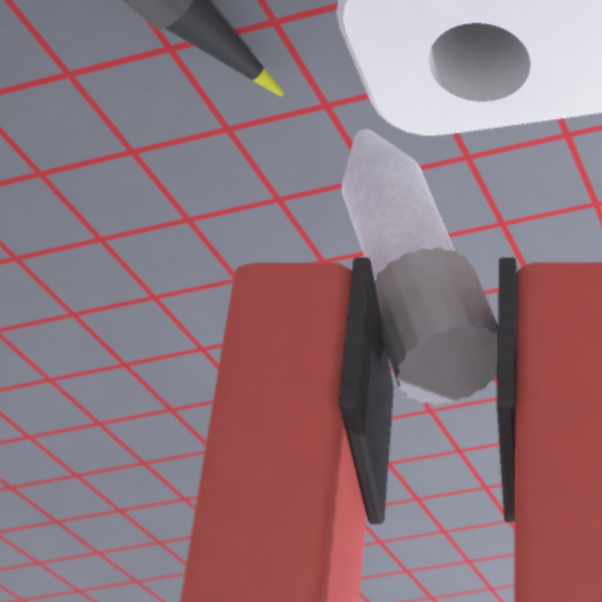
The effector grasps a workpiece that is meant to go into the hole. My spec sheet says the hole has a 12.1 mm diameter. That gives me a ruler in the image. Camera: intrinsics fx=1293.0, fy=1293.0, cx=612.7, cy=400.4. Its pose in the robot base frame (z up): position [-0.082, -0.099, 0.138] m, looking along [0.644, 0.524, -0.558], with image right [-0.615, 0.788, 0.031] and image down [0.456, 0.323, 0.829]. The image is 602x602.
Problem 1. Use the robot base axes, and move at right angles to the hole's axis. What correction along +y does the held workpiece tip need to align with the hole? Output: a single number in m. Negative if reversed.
0.0092

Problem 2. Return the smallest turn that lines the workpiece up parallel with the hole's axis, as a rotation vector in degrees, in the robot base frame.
[13, 14, 0]

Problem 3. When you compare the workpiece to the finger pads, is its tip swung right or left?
Left

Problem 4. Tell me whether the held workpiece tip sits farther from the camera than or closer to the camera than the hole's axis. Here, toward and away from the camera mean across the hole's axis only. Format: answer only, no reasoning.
Farther

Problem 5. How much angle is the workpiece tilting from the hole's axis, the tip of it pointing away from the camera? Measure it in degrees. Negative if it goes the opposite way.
6

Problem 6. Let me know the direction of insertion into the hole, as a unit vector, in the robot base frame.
[0.00, 0.00, -1.00]

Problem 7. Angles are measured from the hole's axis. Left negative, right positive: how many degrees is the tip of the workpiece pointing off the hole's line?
-18°

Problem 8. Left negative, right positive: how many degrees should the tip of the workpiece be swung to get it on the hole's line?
18°

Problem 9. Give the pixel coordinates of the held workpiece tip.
x=364, y=137

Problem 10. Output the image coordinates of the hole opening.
x=479, y=63

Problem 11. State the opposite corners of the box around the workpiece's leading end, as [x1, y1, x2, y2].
[354, 129, 374, 144]

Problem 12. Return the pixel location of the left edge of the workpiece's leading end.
x=354, y=138

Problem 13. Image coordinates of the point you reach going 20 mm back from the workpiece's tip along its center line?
x=410, y=255

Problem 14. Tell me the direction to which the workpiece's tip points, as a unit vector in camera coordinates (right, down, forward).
[-0.35, -0.75, 0.56]

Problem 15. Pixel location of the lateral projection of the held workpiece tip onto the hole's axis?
x=477, y=121

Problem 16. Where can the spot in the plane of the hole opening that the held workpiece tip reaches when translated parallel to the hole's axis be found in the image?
x=370, y=78

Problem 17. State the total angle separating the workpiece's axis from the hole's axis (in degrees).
19
